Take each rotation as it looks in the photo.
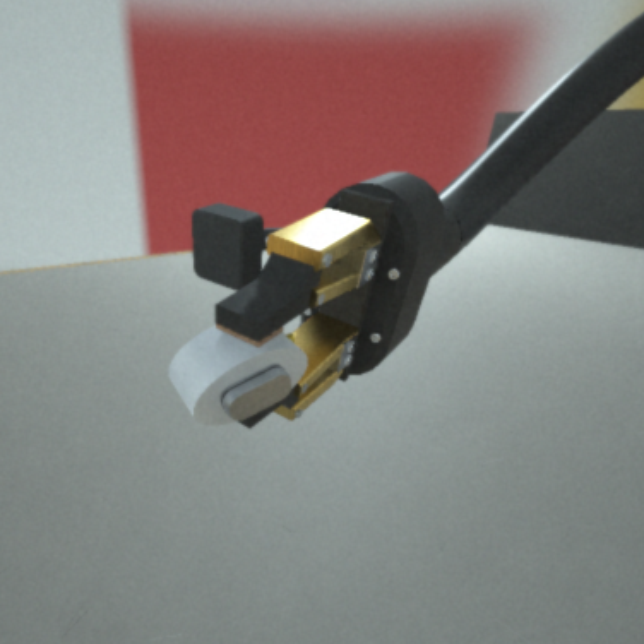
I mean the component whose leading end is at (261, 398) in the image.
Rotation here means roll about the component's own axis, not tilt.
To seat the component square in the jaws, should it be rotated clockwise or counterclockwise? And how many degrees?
16° clockwise
